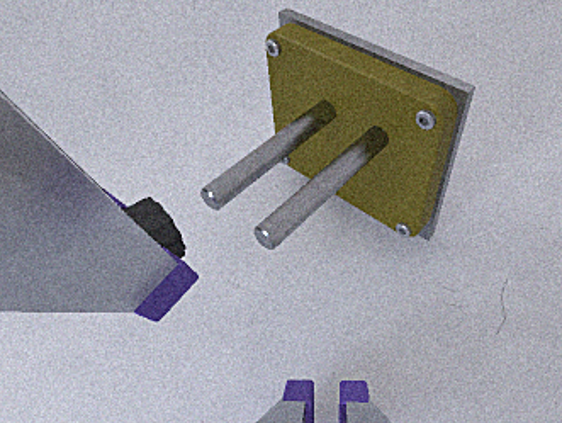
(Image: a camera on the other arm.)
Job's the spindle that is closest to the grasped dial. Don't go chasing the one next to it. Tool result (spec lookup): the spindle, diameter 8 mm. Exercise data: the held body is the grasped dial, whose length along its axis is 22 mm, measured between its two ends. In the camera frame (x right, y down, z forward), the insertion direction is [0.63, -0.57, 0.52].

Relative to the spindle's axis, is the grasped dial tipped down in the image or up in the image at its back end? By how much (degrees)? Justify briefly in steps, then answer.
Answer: Leading end at (165, 226)
10 mm back along its center line: (133, 245)
If it were straight, that would be at (135, 249)
The difference has a component of 4.0 px up in the image
At about 3.7 px/mm, that's 4.0 / 3.7 = 1.1 mm
Its back end leans asin(1.1 / 10) = 6° that way, so its leading end points down in the image
Answer: Up, 6°
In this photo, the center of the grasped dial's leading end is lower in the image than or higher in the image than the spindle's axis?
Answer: Higher
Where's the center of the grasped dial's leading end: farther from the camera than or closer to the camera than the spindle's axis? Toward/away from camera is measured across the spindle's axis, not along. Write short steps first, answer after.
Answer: Leading end at (165, 226), spindle at (208, 200)
Gap along the axis ≈ 13.1 mm
Pushed straight on, it lands at (200, 200)
Its miss has a component of 5.9 px farther from the camera
Scale that way ≈ 1.14 px/mm
Offset = 5.9 / 1.14 = 5.2 mm
Answer: Farther
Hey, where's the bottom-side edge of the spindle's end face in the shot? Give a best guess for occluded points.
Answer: (215, 209)
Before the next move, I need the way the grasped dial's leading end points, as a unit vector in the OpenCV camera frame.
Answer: [0.68, -0.48, 0.56]
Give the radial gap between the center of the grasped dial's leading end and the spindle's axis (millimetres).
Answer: 5.4 mm
